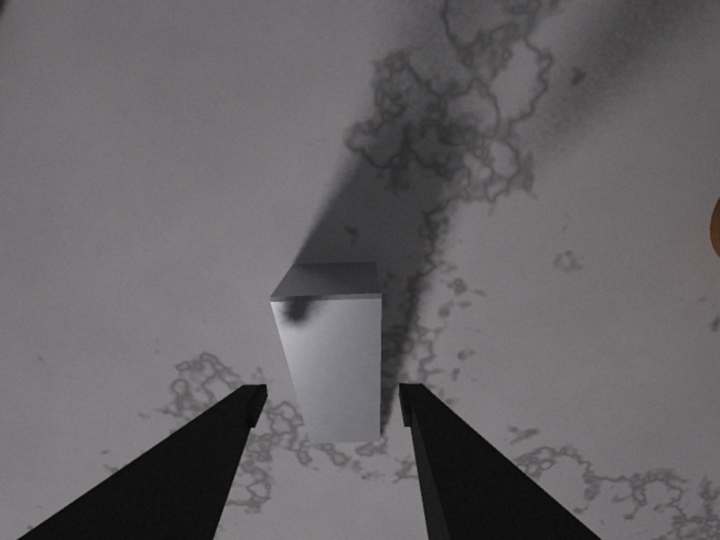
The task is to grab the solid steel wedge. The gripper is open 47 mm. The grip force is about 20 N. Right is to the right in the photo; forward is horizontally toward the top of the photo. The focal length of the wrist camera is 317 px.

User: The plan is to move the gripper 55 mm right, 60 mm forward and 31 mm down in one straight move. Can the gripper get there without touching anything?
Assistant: No

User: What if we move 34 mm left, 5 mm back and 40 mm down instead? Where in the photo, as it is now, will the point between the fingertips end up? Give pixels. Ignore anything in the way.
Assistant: (269, 342)

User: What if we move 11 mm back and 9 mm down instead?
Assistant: (335, 397)

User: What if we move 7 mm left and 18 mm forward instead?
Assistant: (310, 346)
